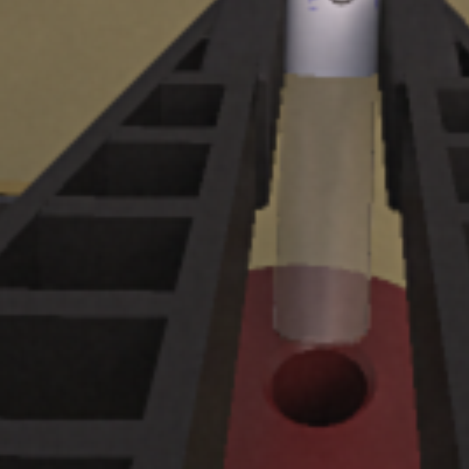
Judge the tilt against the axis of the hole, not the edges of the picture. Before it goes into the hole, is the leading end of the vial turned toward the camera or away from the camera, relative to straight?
toward
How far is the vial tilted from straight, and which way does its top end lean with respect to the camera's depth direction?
27 degrees, top end away from the camera
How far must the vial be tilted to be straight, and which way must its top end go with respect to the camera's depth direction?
27 degrees, top end toward the camera
